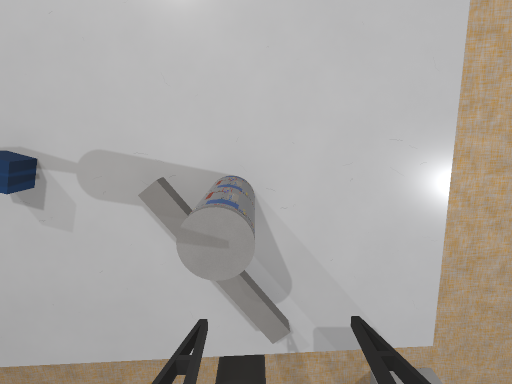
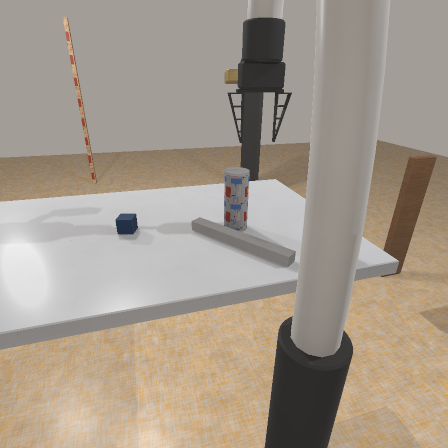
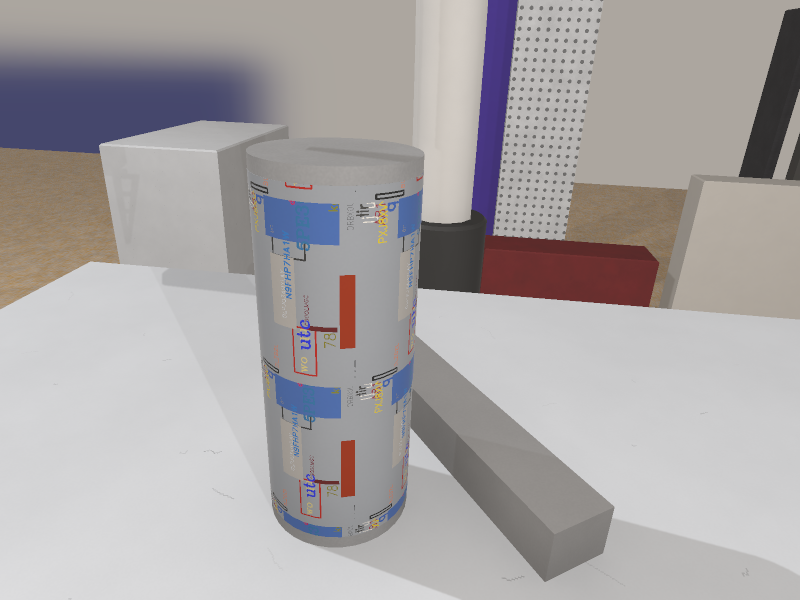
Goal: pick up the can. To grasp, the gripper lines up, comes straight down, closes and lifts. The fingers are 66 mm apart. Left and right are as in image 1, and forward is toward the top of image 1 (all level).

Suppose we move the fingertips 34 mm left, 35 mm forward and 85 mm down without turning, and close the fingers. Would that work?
No

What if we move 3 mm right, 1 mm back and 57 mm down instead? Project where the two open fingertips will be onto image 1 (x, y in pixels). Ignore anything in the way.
[226, 265] and [324, 263]

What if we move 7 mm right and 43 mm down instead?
[231, 275] and [337, 273]

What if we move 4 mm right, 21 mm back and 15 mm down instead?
[222, 337] and [345, 335]

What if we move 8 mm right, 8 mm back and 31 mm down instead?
[231, 298] and [344, 296]
